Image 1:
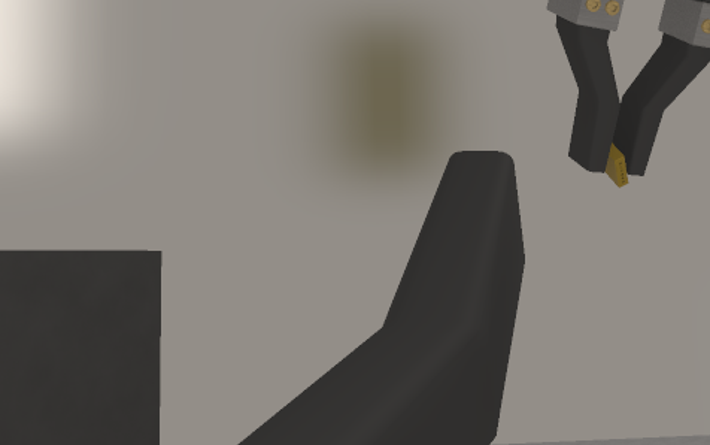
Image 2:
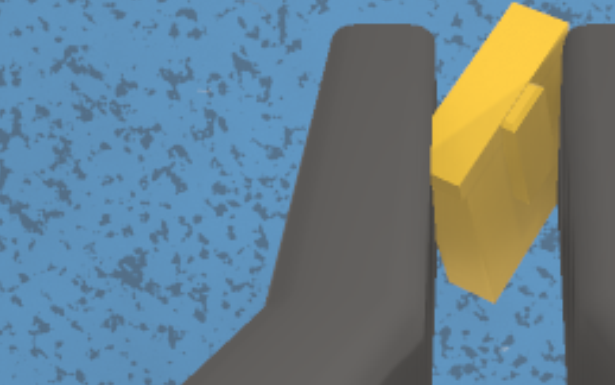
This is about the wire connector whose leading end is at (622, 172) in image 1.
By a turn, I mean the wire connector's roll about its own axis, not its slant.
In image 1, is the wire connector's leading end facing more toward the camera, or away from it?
toward

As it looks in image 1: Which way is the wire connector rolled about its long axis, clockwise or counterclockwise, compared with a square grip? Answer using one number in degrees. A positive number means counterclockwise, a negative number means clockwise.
30.6
